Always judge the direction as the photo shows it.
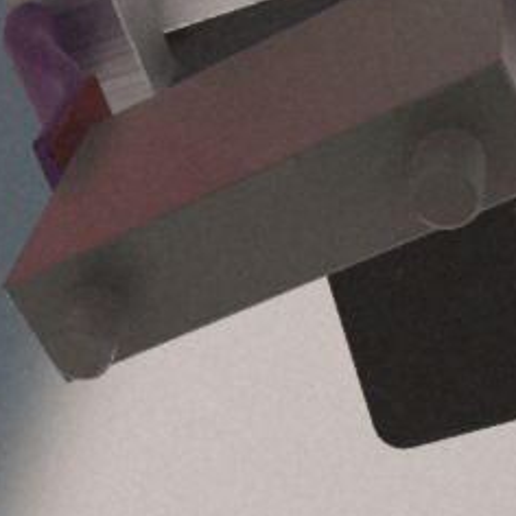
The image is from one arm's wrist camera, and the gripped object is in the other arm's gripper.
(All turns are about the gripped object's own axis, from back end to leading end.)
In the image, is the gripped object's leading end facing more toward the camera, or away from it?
toward
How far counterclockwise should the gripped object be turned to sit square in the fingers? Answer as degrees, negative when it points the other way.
-9
